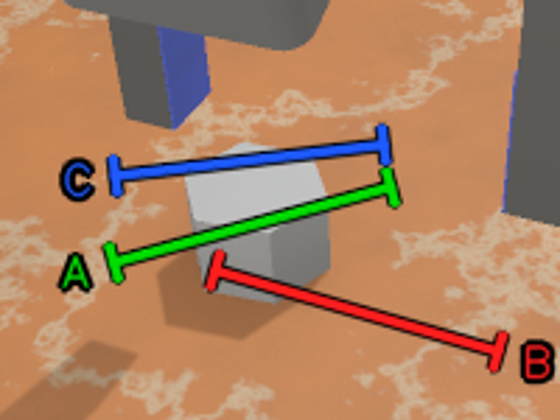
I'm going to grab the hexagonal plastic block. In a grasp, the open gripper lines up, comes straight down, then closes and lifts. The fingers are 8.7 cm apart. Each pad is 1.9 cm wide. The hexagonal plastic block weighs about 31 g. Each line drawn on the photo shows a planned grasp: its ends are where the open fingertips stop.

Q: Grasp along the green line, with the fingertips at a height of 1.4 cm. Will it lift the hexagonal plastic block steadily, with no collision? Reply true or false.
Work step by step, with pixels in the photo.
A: Open fingertips: (113, 262) and (390, 187)
Way in: clear.
The fingers overlap it by 1.3 cm from their tips.
Width at the pads: 4.0 cm
Once gripped, the pads press on it about 5° from head-on.
Weight: about 31 g
Center of mass: (258, 221), 0.1 cm horizontally from the middle of where it's gripped
The pads can hold that.
Answer: true
